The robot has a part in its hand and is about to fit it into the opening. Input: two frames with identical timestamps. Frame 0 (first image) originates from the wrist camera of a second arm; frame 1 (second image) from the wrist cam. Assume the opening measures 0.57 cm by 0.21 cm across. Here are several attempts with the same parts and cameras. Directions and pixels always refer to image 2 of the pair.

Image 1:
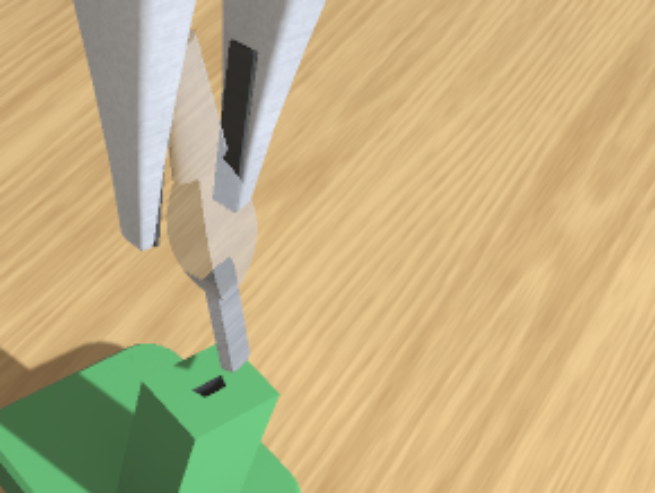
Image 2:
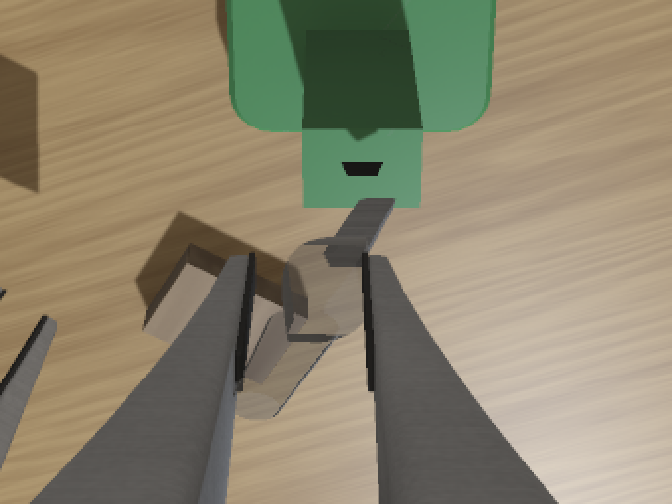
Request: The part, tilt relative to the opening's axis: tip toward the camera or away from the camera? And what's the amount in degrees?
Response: away, 14°

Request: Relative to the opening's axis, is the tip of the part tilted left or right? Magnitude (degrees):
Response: right, 15°

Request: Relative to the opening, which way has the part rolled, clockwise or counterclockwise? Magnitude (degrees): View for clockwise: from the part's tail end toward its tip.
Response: counterclockwise, 9°

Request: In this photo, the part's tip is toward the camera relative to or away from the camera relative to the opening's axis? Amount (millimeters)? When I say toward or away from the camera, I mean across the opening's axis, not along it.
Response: away, 1.7 mm

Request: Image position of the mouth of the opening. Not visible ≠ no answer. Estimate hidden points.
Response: (362, 169)

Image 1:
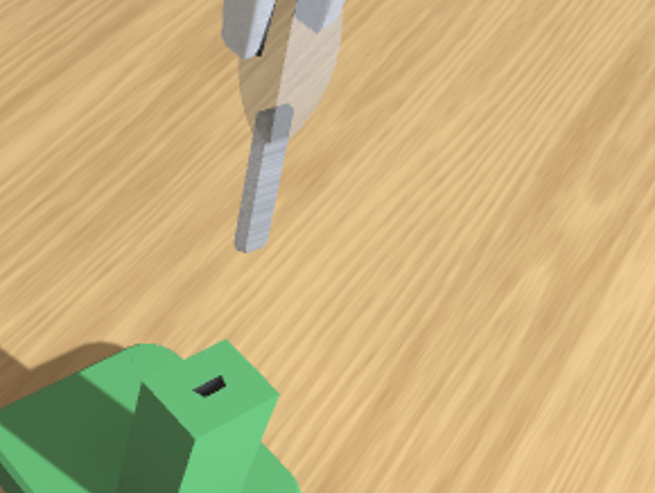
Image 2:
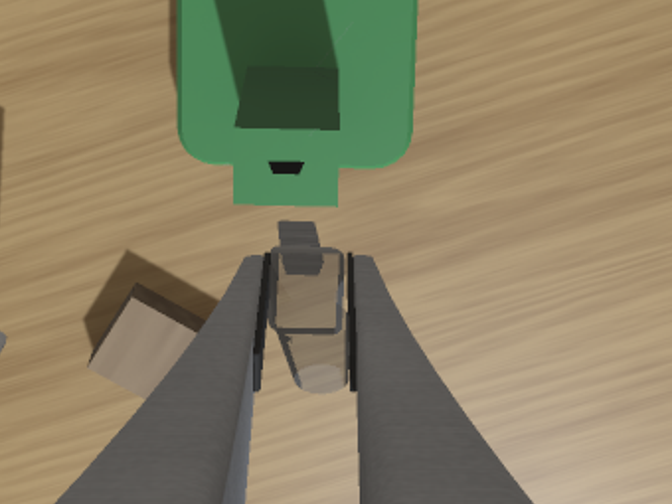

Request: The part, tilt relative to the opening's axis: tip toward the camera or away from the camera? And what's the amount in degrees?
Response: away, 11°

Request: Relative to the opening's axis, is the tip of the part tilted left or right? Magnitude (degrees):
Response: left, 4°

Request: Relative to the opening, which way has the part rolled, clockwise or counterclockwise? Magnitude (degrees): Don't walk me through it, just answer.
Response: clockwise, 2°

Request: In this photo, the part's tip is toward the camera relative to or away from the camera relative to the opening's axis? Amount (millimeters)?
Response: toward, 2.3 mm

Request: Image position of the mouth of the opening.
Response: (286, 167)

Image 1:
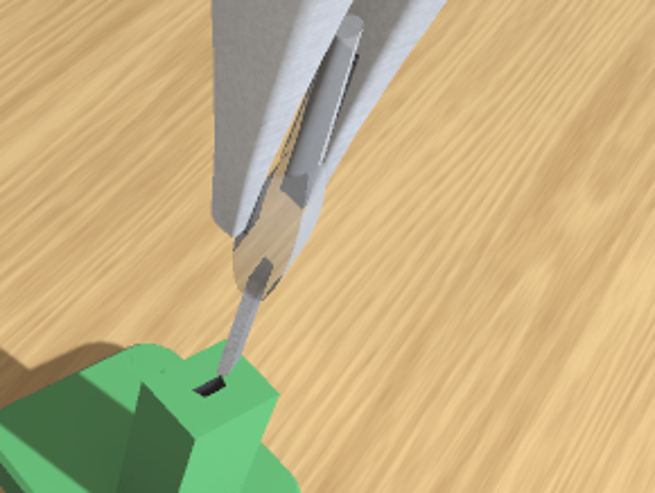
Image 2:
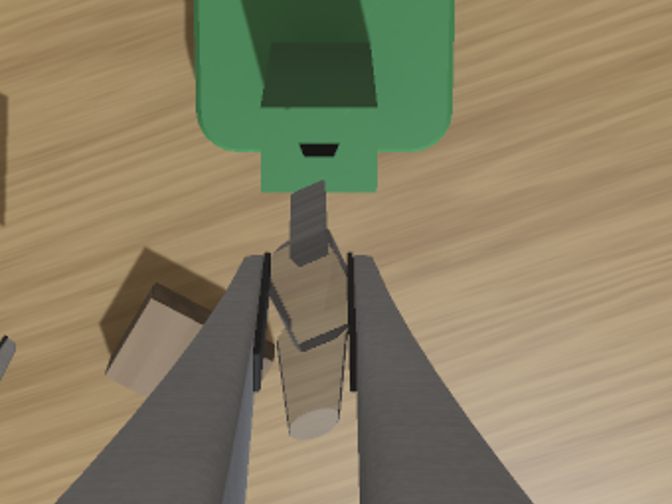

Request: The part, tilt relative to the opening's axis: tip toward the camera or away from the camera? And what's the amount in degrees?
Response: 0°

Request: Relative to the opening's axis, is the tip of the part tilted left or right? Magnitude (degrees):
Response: left, 1°

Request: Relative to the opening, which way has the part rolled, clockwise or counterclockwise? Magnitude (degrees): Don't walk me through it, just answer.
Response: counterclockwise, 24°

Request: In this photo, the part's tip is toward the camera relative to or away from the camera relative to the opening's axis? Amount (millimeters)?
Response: away, 2.5 mm

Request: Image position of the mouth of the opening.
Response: (319, 150)

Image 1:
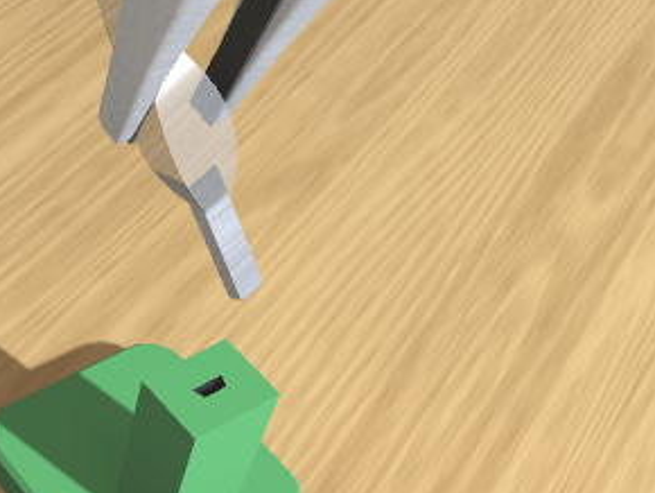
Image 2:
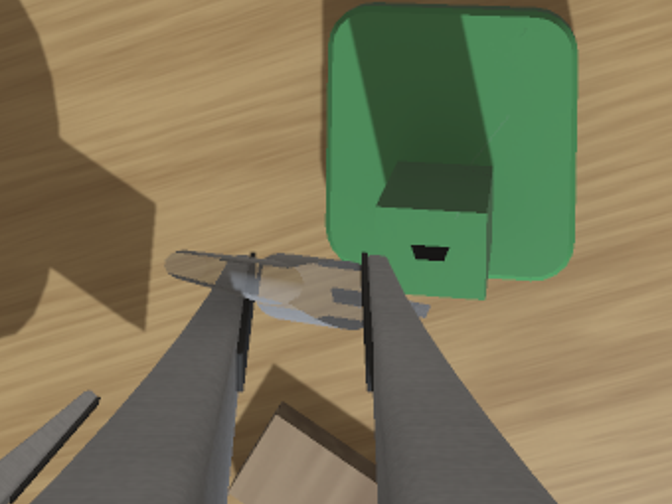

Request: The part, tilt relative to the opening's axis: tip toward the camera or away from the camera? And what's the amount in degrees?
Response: away, 17°

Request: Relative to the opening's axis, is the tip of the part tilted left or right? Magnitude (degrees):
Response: right, 26°

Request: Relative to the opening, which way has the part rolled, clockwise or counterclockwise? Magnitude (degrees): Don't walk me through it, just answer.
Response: 0°

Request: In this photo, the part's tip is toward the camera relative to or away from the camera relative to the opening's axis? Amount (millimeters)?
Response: away, 1.1 mm

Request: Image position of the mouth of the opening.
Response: (429, 253)
